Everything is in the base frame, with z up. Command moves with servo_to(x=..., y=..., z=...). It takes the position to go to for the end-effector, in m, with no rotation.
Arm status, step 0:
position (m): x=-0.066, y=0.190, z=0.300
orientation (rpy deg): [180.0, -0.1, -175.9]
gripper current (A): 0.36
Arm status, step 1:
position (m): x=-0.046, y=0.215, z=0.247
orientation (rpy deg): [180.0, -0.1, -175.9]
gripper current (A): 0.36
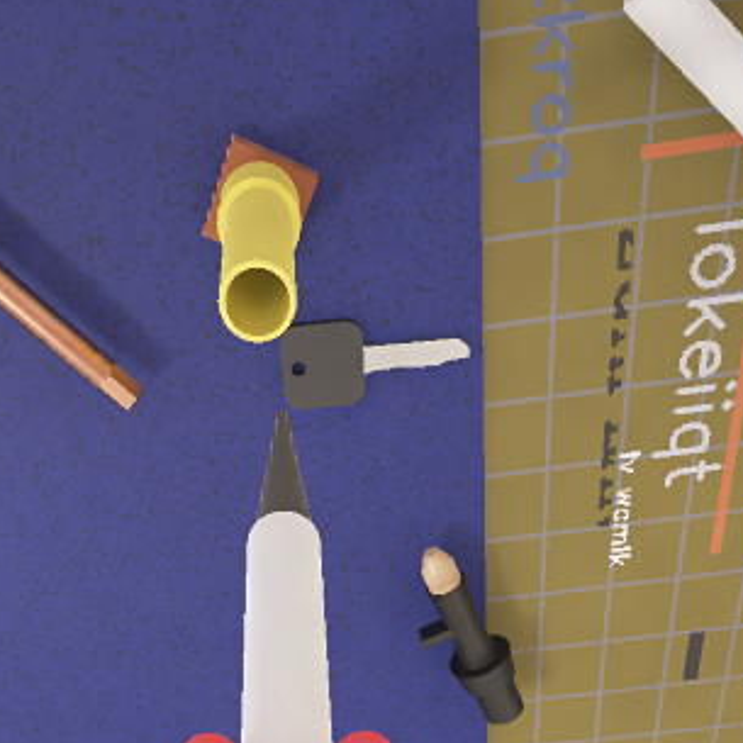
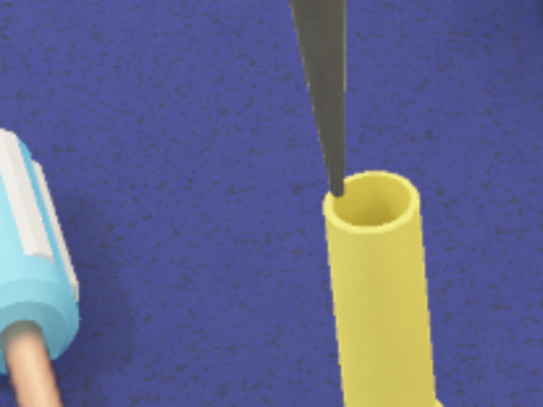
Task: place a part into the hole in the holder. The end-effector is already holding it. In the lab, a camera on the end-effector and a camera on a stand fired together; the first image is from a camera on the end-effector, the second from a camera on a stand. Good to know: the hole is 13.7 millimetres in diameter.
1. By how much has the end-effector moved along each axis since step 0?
x=0.020, y=0.025, z=-0.053
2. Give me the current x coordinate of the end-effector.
-0.046
